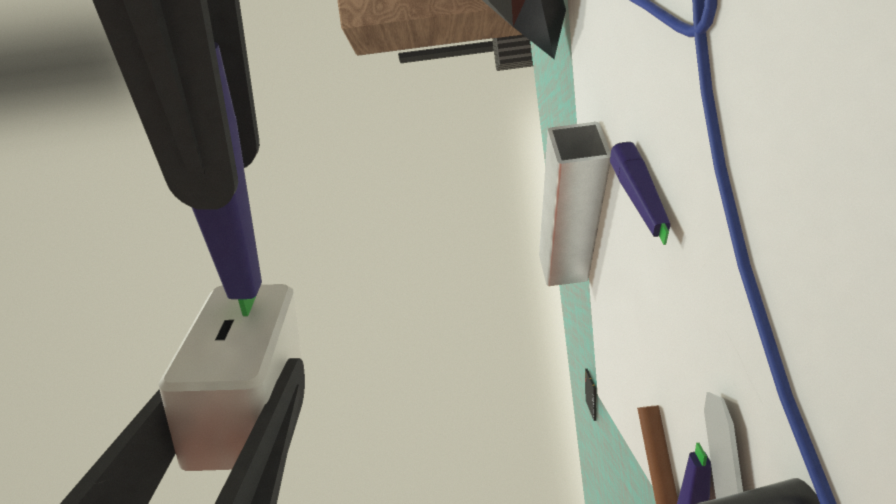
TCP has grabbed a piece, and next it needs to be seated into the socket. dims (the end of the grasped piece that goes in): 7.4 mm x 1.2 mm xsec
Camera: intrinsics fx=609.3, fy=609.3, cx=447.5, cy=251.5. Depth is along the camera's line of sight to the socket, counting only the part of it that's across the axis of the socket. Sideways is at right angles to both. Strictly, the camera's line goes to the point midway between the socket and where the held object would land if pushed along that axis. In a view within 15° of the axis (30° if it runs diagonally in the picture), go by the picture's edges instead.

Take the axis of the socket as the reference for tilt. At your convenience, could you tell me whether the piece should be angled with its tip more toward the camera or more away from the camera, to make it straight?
Toward
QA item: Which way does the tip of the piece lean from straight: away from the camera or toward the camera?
The tip leans 8° away from the camera.
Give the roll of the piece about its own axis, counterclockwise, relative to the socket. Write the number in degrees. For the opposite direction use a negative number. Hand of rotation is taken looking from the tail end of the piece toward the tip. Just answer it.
-4
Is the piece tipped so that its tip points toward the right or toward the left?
Its tip points toward the right.
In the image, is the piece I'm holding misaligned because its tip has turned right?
Yes
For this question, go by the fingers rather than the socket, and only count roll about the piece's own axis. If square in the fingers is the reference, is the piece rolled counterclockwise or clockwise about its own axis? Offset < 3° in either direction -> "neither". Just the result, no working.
neither
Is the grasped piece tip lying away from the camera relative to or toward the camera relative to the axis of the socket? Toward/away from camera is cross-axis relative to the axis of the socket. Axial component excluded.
away
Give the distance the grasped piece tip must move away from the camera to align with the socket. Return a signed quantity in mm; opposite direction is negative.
-7
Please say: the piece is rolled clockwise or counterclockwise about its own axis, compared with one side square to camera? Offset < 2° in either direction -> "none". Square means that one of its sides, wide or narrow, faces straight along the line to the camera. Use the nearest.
clockwise
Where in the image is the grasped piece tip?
(249, 306)
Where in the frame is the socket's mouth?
(224, 329)
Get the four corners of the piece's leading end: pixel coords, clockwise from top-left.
(251, 296), (256, 296), (248, 316), (242, 316)
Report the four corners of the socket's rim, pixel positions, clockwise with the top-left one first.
(224, 319), (234, 319), (224, 340), (214, 340)
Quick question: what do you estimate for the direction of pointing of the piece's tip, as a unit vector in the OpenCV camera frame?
[0.01, 0.81, 0.59]
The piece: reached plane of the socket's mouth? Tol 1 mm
yes
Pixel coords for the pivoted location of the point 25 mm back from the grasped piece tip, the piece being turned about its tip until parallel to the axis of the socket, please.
(234, 210)
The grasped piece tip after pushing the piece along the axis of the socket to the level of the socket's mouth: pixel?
(250, 309)
